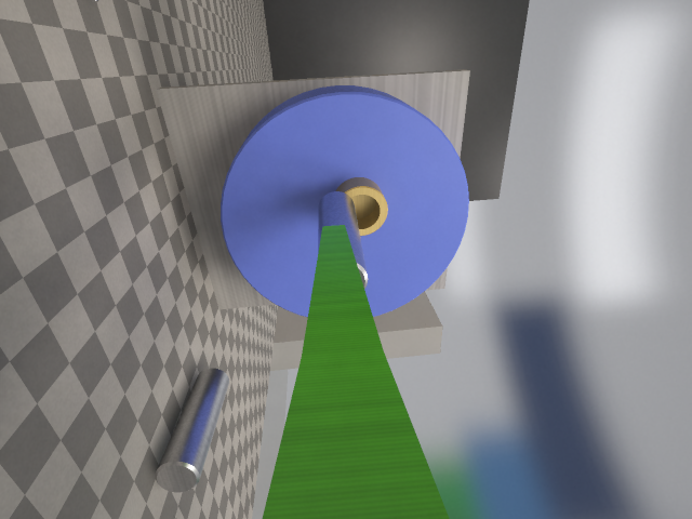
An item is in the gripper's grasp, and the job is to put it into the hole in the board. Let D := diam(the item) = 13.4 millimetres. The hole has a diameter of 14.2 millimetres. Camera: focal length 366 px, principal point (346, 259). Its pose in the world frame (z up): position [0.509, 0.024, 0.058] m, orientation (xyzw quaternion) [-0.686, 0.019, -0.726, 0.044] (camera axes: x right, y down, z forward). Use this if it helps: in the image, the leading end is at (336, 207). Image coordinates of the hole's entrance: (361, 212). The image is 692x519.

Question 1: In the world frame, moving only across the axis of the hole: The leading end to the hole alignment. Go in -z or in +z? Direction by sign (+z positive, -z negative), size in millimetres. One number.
9.3
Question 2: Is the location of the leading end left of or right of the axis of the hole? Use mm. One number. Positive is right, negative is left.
-8.6
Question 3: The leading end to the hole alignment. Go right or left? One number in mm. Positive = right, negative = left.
8.6
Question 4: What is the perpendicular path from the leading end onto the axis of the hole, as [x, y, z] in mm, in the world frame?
[1.6, -2.5, 9.3]
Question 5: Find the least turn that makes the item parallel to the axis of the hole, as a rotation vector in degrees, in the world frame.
[-1, 2, -3]
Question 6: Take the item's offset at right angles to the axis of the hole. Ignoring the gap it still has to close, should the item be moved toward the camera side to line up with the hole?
No
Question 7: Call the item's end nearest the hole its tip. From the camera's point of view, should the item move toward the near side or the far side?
Toward the far side.
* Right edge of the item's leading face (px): (351, 203)
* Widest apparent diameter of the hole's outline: 38 px
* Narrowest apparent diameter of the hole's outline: 34 px
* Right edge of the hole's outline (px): (379, 207)
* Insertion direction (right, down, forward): [-0.09, -0.51, 0.85]
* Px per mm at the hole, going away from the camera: 2.4
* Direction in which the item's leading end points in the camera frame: [-0.06, -0.55, 0.83]
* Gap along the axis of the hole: 0.5 mm
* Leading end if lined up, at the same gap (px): (361, 212)
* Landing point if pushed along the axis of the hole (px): (336, 207)
